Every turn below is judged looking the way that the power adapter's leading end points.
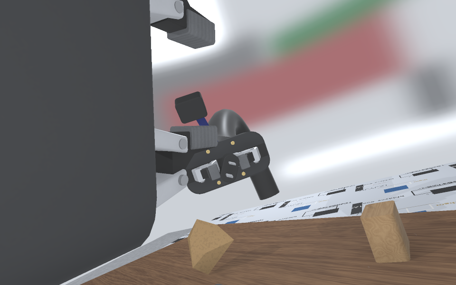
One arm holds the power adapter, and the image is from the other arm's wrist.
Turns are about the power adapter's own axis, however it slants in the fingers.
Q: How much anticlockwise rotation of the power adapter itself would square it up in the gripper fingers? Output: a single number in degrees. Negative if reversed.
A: -32
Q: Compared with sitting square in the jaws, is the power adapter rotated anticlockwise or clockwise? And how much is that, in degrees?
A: anticlockwise, 32°
